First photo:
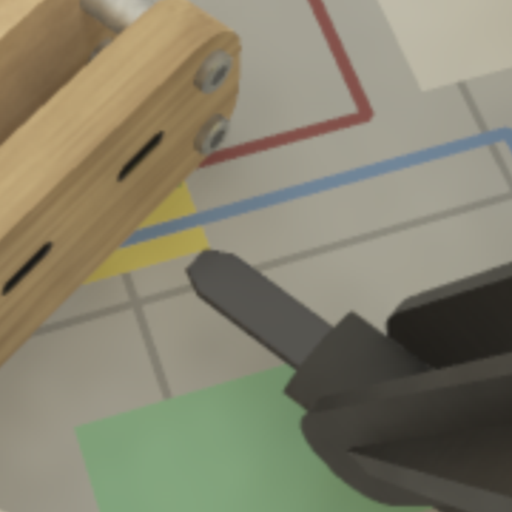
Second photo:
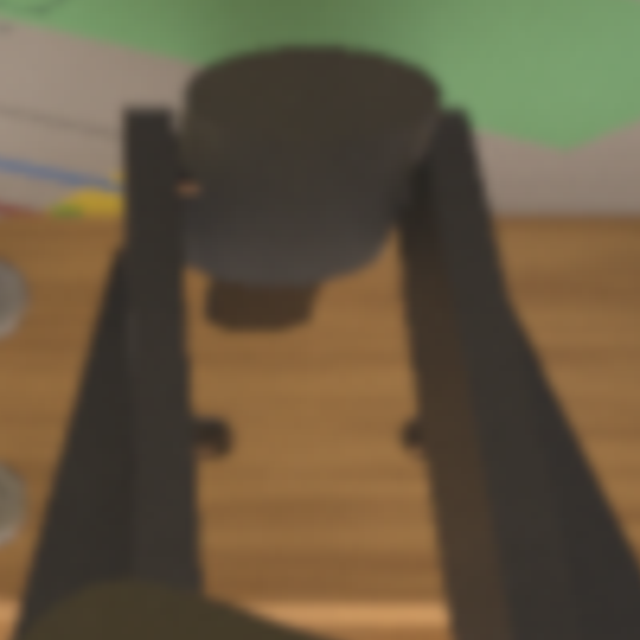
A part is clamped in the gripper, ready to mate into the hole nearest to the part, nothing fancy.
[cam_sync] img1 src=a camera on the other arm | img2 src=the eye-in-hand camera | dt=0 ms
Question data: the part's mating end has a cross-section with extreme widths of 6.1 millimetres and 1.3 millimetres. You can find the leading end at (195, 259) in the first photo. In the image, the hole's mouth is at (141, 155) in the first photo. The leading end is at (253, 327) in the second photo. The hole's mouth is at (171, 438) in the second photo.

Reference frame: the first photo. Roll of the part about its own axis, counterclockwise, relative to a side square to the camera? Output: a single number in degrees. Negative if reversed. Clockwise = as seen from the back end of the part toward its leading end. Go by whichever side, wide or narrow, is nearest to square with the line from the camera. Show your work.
Across its leading end, its midline runs from (185, 270) to (205, 249)
Square to the camera, that would run from (185, 272) to (205, 246)
So it's rolled about 23° clockwise
Answer: -23
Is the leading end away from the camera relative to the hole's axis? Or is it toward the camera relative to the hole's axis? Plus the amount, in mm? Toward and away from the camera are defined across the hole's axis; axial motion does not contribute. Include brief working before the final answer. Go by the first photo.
The first photo: leading end at (195, 259), hole at (141, 155)
The second photo: leading end at (253, 327), hole at (171, 438)
Let g be the gap along the axis, d the offset away from the first photo's camera, and s the offset downward in the first photo
s ≈ 5.3 mm
In the first photo it looks 10.7 mm out along the axis: 0.93 g + 0.36 d - 0.01 s = 10.7
In the second photo it looks 6.8 mm out along the axis: 0.23 g + 0.8 d + 0.56 s = 6.8
Solving: g = 10.9 mm, d = 1.6 mm
Answer: away, 1.6 mm
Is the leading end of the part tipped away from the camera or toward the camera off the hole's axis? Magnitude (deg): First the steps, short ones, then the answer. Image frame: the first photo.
If it were straight, the part would be seen about 72° from end-on
It's seen about 72° from end-on
Its back end leans 72 - 72 = 0°
Answer: 0°
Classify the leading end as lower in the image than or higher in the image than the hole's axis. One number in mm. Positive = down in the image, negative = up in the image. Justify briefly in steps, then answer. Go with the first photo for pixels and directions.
Leading end at (195, 259), hole at (141, 155)
Gap along the axis ≈ 10.9 mm
Pushed straight in, it lands at (115, 200)
Its miss has a component of 50.9 px down in the image
Scale that way ≈ 9.65 px/mm
Offset = 50.9 / 9.65 = 5.3 mm
Answer: 5.3
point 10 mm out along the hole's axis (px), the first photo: (215, 210)
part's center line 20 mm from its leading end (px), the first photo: (352, 376)
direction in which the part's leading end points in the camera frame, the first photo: [-0.76, -0.54, 0.35]
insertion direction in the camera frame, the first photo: [-0.76, -0.54, 0.35]
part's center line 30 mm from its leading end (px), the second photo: (300, 146)
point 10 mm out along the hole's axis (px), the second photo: (179, 395)
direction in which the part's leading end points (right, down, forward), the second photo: [0.00, 0.46, 0.89]
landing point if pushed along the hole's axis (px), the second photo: (241, 377)
